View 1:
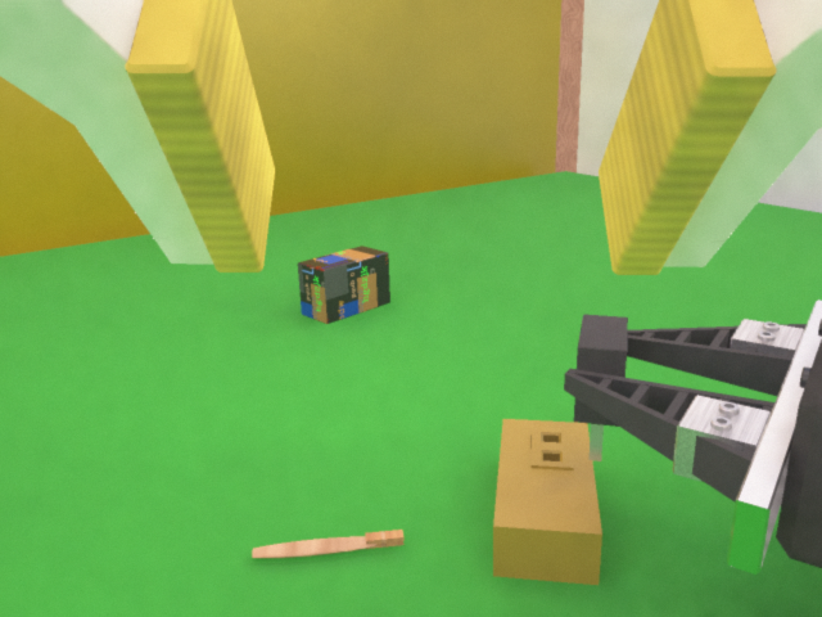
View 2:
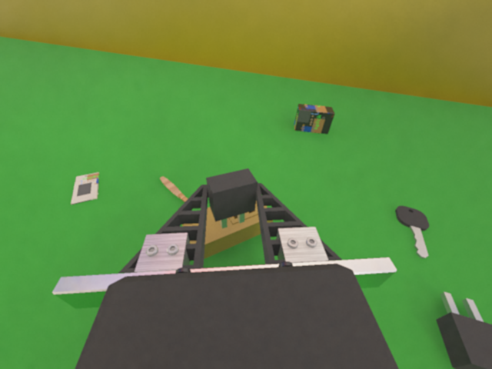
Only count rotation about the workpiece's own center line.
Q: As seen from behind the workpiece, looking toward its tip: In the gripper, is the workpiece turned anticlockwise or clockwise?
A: anticlockwise
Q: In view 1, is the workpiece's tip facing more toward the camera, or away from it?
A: away
